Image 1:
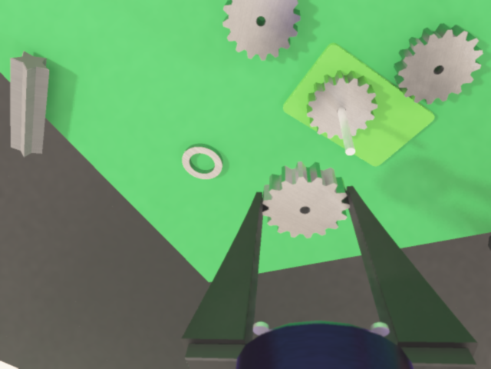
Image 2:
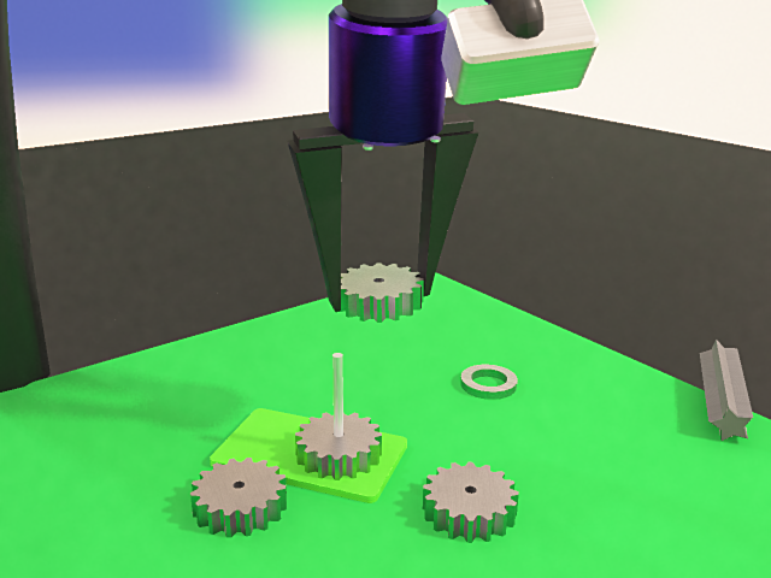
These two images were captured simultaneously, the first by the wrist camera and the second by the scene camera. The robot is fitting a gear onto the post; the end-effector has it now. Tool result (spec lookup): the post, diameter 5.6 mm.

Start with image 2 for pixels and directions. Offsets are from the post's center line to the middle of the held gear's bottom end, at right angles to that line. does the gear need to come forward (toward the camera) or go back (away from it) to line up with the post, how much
forward, 22.6 mm
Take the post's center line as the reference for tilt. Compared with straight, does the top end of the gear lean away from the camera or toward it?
toward
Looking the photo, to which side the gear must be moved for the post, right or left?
Left
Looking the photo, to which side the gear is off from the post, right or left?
Right
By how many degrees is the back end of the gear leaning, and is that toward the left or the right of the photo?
2°, toward the left.
